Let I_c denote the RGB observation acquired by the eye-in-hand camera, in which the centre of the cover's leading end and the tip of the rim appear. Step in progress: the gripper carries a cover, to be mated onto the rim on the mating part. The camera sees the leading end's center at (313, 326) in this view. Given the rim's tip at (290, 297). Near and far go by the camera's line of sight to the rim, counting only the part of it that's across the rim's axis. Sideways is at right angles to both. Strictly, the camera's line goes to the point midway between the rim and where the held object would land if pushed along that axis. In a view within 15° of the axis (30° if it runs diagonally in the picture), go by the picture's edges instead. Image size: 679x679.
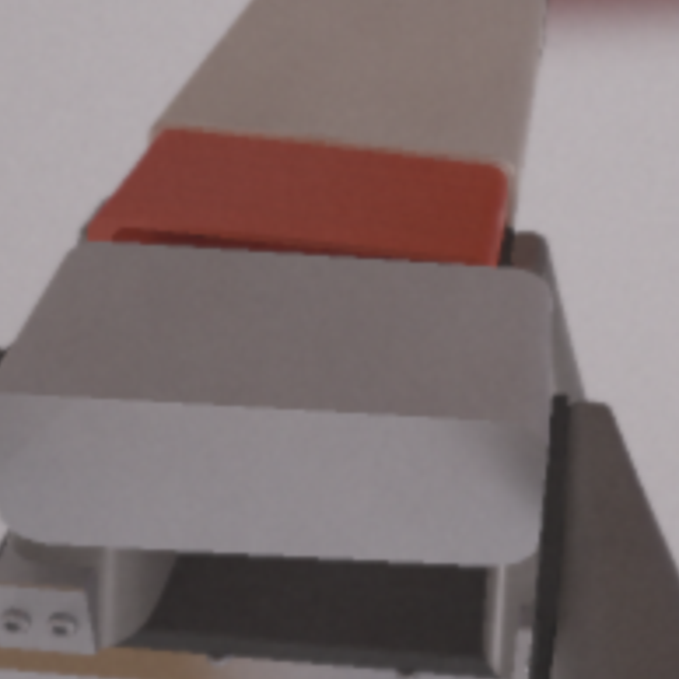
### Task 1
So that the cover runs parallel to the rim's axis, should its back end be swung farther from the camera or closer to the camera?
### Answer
Closer
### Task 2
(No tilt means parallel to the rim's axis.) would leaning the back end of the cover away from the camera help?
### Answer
no
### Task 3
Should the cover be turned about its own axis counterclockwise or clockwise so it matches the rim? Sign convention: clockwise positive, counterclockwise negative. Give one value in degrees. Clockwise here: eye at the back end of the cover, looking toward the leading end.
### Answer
+1
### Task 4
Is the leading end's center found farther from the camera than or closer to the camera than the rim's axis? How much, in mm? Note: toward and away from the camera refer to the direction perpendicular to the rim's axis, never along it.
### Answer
Closer, 8.4 mm
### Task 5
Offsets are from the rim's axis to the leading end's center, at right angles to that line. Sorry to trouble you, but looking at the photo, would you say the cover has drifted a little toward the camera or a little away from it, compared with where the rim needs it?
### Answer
toward
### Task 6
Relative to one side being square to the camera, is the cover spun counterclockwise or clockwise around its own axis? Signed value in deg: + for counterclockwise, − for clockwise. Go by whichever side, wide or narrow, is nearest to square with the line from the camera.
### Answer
+13
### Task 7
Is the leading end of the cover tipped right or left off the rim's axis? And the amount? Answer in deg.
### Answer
Left, 4°
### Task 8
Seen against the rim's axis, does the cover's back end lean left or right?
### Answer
Right
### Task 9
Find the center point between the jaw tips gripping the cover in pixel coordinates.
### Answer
(291, 406)
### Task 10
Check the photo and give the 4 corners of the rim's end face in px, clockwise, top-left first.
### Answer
(84, 214), (493, 260), (482, 374), (97, 332)
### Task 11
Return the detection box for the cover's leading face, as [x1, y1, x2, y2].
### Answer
[56, 237, 555, 406]
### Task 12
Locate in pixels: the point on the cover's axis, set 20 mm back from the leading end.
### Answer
(275, 458)
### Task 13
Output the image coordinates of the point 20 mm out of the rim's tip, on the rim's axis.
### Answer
(246, 400)
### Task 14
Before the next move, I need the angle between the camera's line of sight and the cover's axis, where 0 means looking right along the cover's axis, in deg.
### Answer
47°
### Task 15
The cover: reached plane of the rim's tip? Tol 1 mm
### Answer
No
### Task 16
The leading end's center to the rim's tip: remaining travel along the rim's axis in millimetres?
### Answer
13.2 mm
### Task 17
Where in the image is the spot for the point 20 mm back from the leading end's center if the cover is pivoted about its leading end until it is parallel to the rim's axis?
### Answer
(266, 447)
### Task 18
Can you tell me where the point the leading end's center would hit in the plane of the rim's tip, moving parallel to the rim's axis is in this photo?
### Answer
(337, 263)
